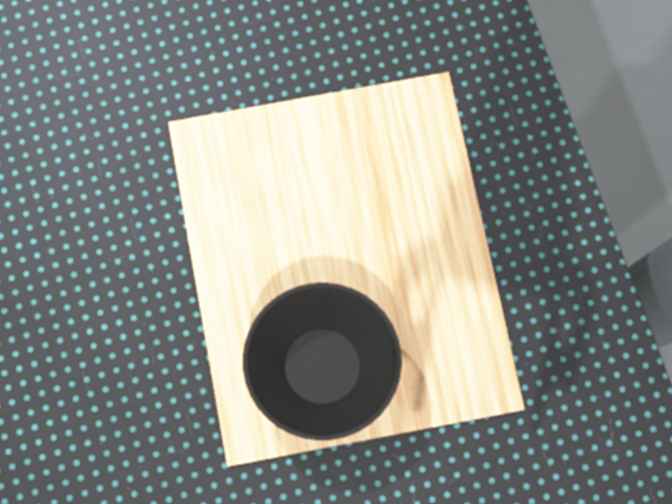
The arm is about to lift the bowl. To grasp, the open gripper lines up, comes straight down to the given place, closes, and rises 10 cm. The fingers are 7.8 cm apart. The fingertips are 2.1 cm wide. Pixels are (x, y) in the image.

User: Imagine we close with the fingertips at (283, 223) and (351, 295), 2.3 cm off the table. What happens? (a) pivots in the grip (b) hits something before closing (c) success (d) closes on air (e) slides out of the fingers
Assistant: b
